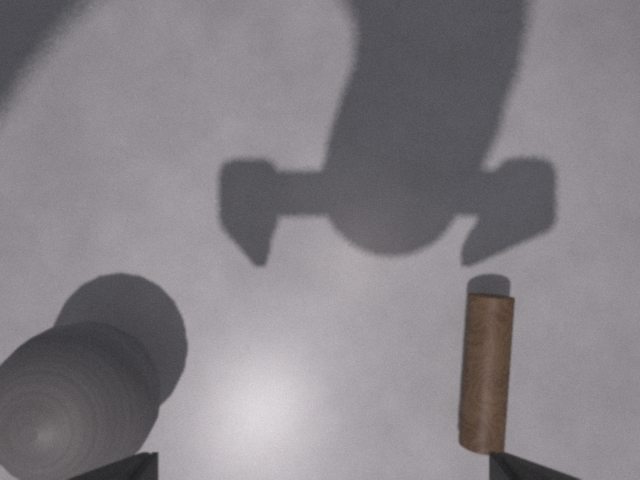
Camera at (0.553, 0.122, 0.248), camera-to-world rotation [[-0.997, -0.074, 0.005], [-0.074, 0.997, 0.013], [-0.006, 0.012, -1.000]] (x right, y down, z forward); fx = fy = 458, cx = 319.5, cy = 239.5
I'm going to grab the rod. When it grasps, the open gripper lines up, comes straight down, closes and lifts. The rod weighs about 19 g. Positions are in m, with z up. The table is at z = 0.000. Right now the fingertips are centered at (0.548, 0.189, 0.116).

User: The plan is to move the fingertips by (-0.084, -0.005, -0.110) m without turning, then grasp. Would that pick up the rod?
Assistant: Yes.

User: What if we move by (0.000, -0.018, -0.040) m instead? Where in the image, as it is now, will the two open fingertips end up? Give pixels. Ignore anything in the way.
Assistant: (200, 365) and (453, 365)

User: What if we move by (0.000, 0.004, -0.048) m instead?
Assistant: (201, 415) and (443, 415)
